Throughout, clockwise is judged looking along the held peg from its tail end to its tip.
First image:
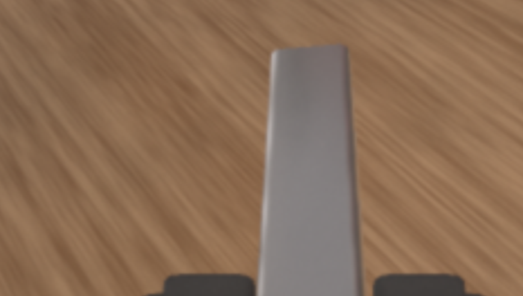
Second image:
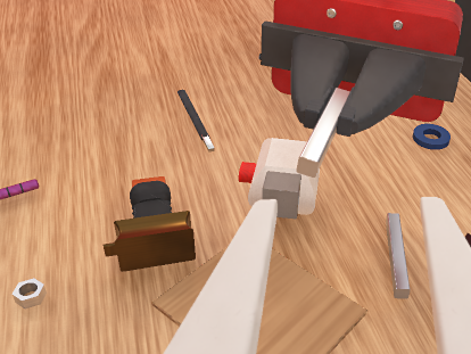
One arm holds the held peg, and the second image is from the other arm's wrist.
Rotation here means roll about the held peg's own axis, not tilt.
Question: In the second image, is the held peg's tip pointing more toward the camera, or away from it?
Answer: toward
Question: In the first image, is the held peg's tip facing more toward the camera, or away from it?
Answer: away
